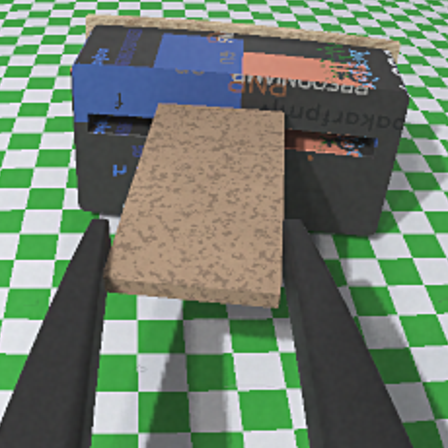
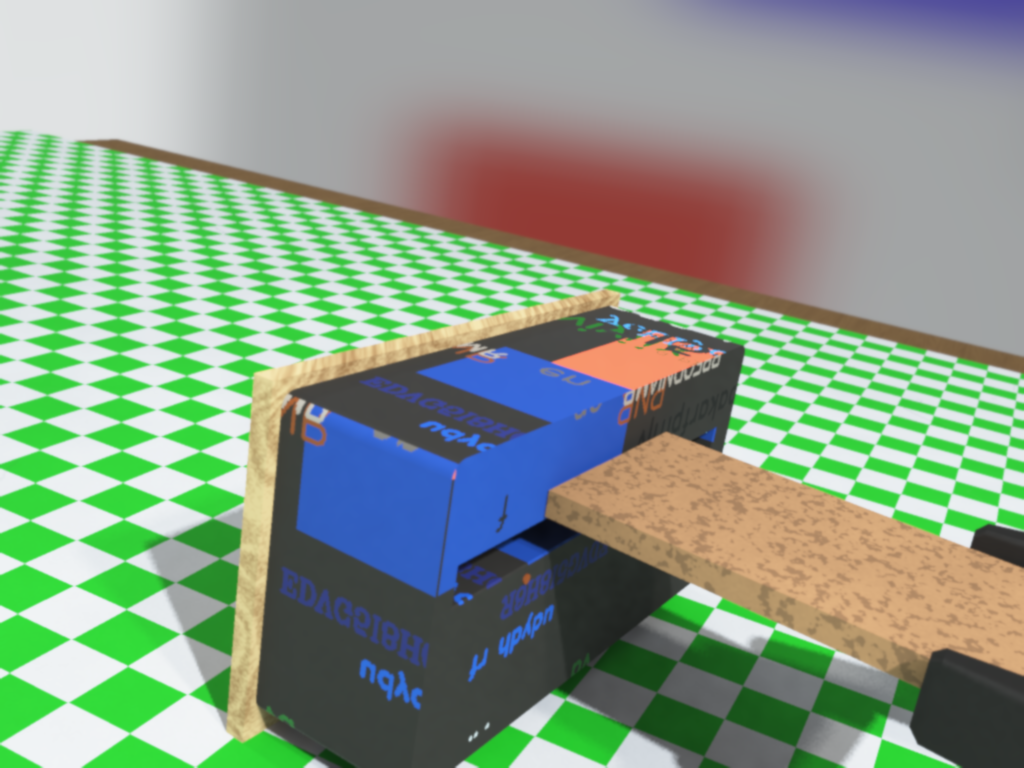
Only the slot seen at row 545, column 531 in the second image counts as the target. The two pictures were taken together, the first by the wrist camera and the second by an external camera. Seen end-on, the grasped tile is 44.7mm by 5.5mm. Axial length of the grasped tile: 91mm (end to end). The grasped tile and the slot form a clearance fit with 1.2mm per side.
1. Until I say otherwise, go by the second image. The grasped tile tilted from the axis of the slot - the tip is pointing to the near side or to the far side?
far side
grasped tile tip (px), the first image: (221, 113)
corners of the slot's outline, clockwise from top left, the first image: (87, 114), (216, 123), (214, 141), (88, 132)
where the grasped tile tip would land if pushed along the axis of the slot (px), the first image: (221, 112)
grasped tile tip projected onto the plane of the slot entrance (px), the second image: (604, 468)
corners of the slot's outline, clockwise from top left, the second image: (458, 566), (597, 492), (590, 527), (452, 607)
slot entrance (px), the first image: (151, 127)
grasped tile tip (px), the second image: (609, 470)
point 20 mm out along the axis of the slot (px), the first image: (143, 156)

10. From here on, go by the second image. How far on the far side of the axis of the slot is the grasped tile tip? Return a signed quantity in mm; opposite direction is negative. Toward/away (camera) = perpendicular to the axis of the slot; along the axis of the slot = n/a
18.4
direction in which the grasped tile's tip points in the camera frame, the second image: [-0.80, -0.31, 0.52]

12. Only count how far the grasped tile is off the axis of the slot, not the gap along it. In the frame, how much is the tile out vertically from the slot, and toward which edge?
18.9 mm, toward the top edge
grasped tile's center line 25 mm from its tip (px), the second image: (720, 517)

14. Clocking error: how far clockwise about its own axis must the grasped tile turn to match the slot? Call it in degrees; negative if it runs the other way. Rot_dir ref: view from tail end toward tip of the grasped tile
2

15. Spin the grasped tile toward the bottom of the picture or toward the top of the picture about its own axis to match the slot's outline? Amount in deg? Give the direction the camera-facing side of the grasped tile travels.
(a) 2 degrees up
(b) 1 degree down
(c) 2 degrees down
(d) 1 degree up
a
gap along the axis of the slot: 1.0 mm
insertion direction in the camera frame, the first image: [0.09, -0.64, 0.76]
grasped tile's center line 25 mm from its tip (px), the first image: (214, 151)
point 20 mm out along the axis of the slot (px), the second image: (625, 586)
